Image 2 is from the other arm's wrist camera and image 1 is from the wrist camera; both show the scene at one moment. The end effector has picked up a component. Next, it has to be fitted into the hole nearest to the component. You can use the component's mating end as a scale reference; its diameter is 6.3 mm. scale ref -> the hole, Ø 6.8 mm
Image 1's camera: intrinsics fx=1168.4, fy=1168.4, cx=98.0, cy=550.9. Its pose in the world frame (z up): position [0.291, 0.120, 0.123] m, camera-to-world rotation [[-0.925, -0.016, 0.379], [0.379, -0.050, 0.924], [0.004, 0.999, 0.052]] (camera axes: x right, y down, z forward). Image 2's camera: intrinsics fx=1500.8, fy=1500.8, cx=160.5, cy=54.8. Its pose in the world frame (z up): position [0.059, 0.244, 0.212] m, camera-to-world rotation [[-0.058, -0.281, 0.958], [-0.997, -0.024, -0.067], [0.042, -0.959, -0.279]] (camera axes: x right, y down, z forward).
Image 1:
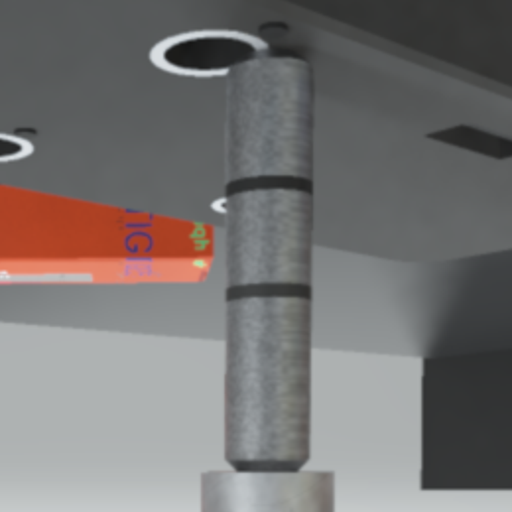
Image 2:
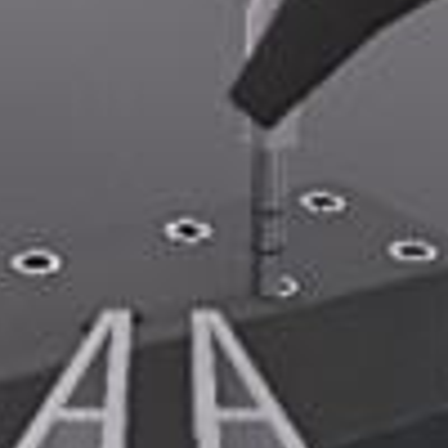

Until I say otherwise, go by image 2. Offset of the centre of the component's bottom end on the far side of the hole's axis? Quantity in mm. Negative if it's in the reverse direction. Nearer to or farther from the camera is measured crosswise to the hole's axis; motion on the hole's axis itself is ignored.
-4.2
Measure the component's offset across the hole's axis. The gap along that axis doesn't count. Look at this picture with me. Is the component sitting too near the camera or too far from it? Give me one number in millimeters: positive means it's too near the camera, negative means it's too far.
+4.2 mm
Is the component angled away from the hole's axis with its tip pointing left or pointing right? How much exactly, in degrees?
Right, 1°
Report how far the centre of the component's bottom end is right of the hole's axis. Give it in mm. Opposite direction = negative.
-1.5
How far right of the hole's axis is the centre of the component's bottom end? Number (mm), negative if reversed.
-1.5
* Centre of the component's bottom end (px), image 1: (269, 59)
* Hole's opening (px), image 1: (209, 53)
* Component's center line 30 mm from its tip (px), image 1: (267, 472)
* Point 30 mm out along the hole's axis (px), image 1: (209, 469)
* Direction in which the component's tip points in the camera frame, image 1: [0.00, -1.00, -0.08]
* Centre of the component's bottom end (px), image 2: (264, 293)
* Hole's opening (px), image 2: (273, 285)
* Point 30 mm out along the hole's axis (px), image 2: (283, 135)
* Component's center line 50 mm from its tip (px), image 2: (274, 33)
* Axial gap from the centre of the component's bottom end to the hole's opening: 0.2 mm
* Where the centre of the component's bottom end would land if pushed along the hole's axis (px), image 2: (264, 294)
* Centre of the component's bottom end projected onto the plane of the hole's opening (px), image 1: (269, 56)
